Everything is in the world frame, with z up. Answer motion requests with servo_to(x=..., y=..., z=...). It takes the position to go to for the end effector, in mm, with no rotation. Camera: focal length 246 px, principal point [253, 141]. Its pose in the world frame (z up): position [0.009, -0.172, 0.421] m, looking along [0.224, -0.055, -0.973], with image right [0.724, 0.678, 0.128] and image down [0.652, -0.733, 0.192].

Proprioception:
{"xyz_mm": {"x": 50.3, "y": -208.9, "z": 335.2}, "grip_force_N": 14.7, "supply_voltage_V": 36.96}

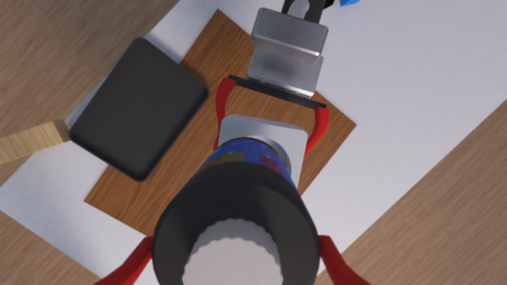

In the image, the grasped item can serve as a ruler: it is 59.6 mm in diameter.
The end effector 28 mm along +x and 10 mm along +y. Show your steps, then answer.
Now at {"x": 50.3, "y": -208.9, "z": 335.2}
Move by {"x": 28.0, "y": 10.0, "z": 0.0}
x: 50.3 + 28.0 = 78.3
y: -208.9 + 10.0 = -198.9
z: 335.2 + 0.0 = 335.2
Final answer: servo_to(x=78.3, y=-198.9, z=335.2)

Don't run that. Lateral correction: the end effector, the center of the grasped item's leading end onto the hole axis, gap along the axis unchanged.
servo_to(x=57.9, y=-205.4, z=336.4)
